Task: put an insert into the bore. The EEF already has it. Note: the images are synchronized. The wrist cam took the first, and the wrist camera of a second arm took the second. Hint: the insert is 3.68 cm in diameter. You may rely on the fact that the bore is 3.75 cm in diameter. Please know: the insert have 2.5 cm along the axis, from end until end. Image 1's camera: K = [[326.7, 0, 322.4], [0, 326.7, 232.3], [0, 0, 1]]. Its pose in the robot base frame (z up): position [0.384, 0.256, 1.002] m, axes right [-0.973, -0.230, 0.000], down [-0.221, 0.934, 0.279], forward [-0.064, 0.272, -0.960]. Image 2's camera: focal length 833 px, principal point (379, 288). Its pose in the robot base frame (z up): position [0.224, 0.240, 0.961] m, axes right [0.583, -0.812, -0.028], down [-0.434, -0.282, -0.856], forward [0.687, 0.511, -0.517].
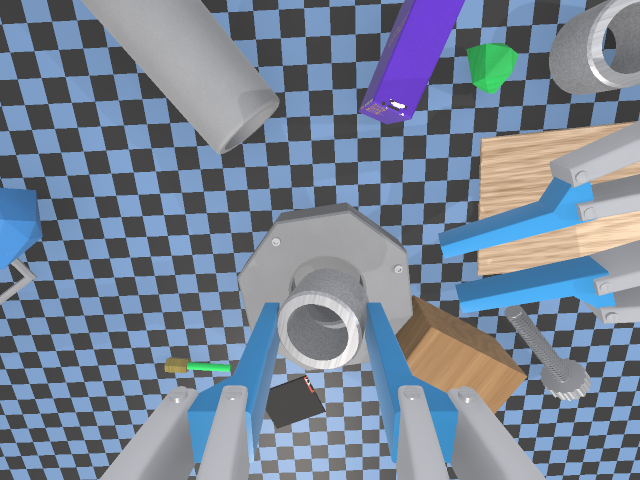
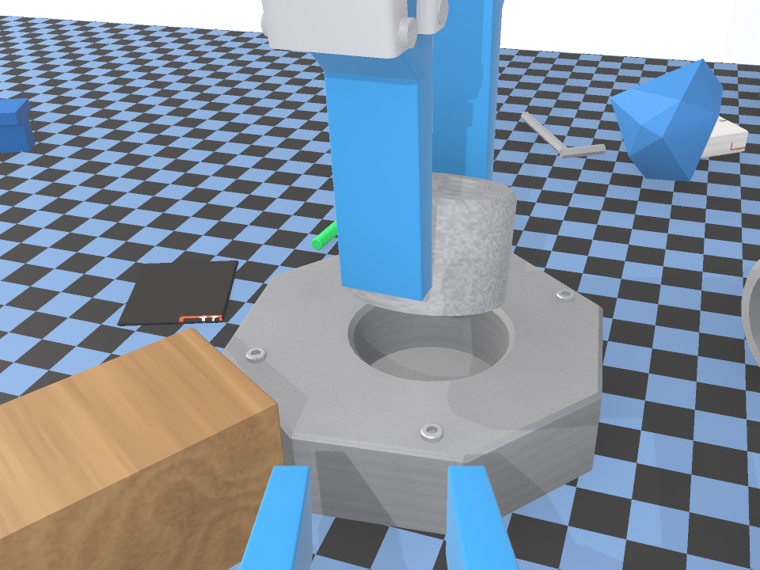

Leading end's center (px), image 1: (331, 304)
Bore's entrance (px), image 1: (327, 291)
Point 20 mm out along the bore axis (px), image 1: (328, 311)
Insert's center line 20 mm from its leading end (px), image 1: (319, 326)
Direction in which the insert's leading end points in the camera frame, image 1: [0.26, -0.28, 0.92]
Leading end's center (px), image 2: (425, 289)
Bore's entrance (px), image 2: (430, 330)
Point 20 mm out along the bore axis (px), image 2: (431, 257)
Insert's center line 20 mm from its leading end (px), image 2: (433, 204)
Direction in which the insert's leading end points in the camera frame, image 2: [-0.07, 0.95, 0.29]
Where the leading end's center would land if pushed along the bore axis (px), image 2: (425, 333)
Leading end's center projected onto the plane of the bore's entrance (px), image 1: (330, 292)
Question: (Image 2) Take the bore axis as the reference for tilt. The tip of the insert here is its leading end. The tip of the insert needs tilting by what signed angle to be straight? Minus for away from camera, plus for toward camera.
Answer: -15°
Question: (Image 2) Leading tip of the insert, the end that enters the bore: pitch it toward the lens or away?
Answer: Away
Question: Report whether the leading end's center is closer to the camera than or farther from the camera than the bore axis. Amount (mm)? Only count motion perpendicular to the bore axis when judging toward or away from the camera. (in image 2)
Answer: Closer, 1.2 mm
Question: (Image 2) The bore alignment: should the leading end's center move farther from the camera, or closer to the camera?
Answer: Farther
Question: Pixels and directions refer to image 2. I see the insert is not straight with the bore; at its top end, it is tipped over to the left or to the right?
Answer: It is tipped to the right.
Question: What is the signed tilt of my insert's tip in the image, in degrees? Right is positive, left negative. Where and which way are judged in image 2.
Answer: -5°
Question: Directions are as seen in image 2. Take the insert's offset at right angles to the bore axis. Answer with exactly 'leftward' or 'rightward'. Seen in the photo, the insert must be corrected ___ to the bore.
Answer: rightward
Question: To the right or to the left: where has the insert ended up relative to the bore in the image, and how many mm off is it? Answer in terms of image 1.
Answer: To the right, 1.5 mm
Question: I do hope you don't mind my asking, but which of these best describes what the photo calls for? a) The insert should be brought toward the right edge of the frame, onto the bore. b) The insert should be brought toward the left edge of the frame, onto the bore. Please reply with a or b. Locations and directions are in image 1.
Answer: b
